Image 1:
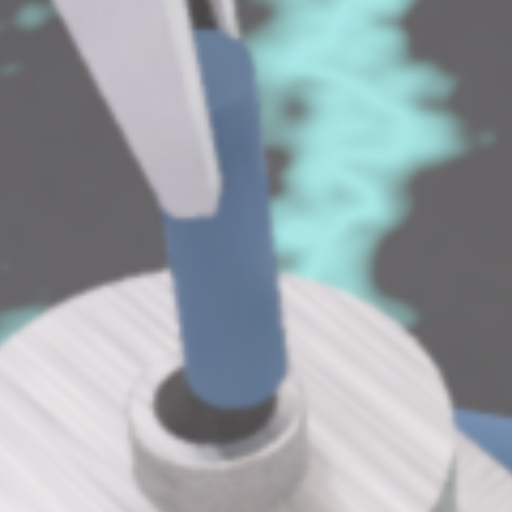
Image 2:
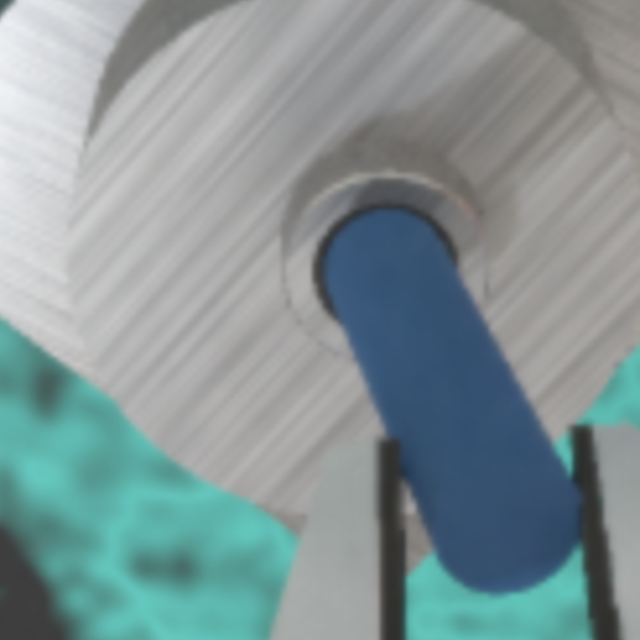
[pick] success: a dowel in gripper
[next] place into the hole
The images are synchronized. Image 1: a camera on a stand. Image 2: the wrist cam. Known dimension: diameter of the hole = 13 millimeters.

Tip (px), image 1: (236, 366)
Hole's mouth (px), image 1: (215, 401)
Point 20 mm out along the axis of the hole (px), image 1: (201, 258)
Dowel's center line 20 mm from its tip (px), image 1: (220, 243)
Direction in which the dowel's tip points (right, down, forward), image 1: [0.02, 0.64, 0.77]
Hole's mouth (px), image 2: (386, 272)
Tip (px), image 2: (385, 268)
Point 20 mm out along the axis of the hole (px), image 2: (395, 373)
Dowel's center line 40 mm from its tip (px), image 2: (490, 487)
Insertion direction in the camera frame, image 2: [-0.03, -0.43, 0.90]
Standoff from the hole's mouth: 5 mm
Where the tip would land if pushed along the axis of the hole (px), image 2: (383, 245)
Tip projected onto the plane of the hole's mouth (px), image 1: (240, 401)
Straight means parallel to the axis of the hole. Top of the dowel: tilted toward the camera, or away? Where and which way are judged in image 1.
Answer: Toward
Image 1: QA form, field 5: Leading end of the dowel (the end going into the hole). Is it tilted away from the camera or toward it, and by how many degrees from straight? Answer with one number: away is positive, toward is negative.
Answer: 8°
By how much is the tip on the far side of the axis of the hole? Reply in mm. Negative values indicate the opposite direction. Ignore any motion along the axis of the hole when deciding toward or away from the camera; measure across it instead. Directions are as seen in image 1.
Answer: 0
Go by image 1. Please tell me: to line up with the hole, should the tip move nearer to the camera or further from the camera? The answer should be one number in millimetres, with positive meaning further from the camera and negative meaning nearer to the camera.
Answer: 0
